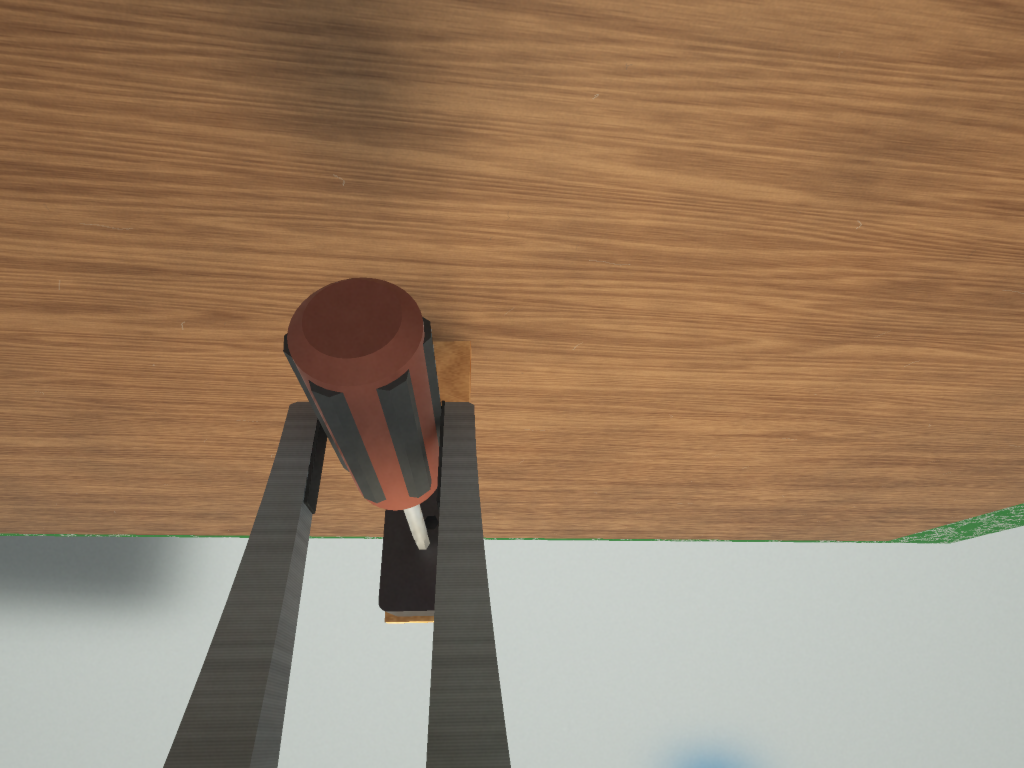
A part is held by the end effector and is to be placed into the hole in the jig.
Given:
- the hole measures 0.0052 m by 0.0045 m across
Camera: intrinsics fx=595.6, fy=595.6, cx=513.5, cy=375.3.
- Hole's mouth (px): (431, 522)
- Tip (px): (423, 543)
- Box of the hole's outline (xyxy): [423, 515, 438, 529]
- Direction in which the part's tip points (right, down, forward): [-0.04, 0.52, 0.85]
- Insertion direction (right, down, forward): [0.01, 0.44, 0.90]
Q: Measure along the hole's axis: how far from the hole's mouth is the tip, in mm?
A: Can't tell exactly from nearly end-on: probably 0 to 19 mm. A look from the side would help.
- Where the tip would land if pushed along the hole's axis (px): (423, 543)
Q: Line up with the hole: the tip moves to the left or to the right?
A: Right
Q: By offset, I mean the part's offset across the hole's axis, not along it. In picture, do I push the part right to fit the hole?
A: Yes
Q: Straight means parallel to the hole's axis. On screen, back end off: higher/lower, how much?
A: Higher, 5.4°
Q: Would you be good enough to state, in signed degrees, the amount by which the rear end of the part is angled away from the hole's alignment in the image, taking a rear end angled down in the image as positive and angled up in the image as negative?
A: -5.4°
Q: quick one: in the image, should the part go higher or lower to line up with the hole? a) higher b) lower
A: a
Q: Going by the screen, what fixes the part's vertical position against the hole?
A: Bring it higher
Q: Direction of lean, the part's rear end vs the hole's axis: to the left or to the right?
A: Right
